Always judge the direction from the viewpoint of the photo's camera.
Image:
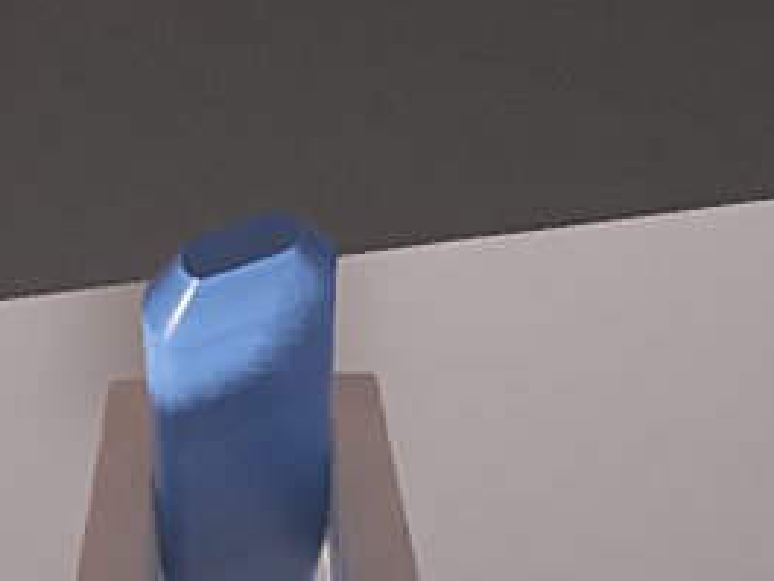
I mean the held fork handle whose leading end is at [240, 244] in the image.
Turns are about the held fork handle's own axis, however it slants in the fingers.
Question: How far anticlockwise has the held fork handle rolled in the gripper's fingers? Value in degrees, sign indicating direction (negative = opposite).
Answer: +17

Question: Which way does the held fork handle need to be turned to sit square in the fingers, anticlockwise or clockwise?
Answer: clockwise
